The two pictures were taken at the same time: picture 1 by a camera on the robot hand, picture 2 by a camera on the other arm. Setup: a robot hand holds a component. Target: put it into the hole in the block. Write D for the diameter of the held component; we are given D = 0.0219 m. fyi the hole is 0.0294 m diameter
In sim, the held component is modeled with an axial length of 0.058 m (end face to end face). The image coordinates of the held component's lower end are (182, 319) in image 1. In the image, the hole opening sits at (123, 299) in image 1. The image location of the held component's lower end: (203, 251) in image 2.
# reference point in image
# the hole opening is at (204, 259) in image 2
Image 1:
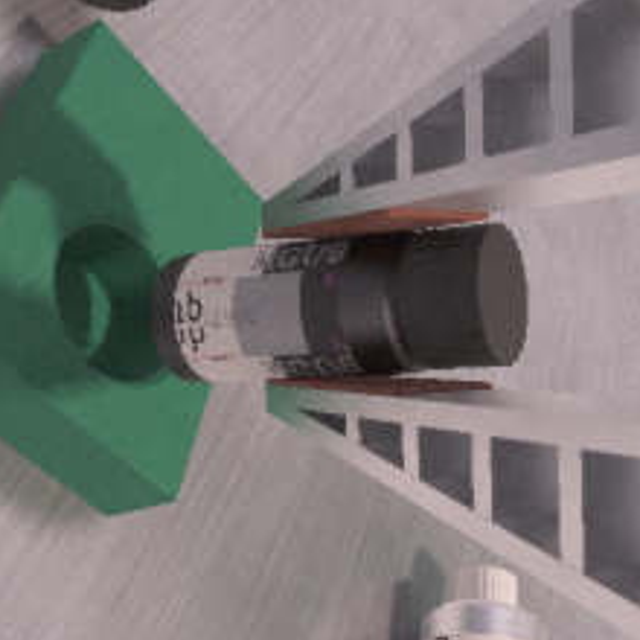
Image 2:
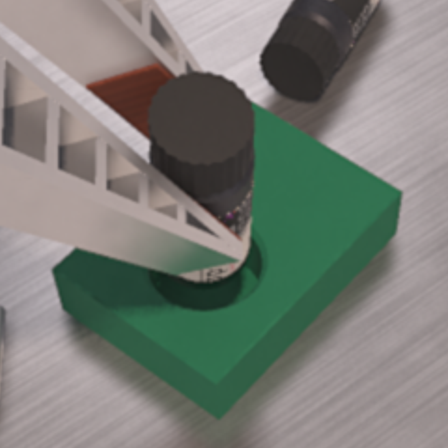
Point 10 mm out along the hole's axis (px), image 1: (164, 283)
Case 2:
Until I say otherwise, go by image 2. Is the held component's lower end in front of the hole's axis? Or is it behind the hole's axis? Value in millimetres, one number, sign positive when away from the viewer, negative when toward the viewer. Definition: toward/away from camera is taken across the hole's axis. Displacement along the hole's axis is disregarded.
-7
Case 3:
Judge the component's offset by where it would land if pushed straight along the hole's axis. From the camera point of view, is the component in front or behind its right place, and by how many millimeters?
In front, 7 mm
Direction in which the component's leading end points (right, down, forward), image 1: [-0.86, 0.06, 0.50]
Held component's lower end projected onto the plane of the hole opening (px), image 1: (133, 336)
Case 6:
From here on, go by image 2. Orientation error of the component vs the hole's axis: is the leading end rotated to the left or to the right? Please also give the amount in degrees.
Left, 2°
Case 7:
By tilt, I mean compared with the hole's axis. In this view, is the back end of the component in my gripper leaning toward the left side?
No
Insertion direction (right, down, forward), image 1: [-0.81, 0.26, 0.53]
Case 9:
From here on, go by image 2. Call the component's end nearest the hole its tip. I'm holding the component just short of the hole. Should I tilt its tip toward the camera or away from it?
Toward the camera.
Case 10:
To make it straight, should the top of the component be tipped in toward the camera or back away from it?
It should be tipped 12 degrees back away from the camera.
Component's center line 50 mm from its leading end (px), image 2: (201, 139)
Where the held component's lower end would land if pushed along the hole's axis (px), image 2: (205, 281)
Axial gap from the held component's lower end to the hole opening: 12 mm
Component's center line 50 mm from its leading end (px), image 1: (452, 298)
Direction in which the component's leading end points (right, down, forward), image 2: [-0.08, 0.28, 0.96]
